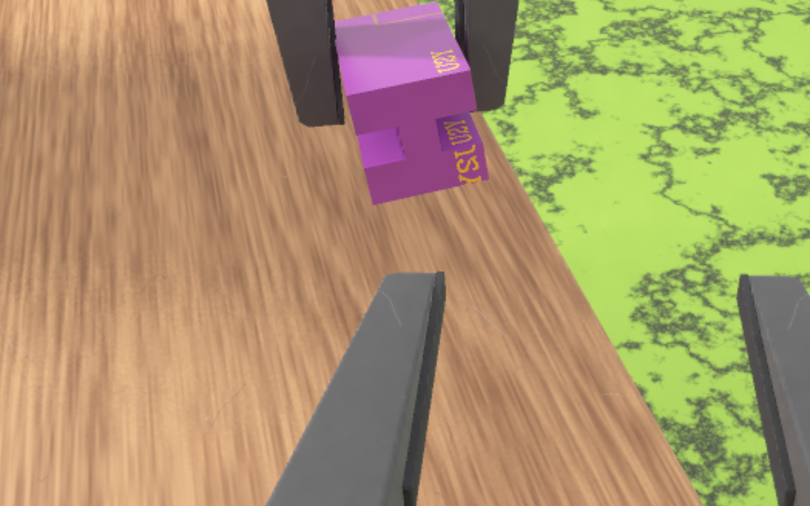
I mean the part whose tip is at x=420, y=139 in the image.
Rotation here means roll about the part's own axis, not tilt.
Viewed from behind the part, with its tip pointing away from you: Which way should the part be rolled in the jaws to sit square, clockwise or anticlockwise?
Anticlockwise
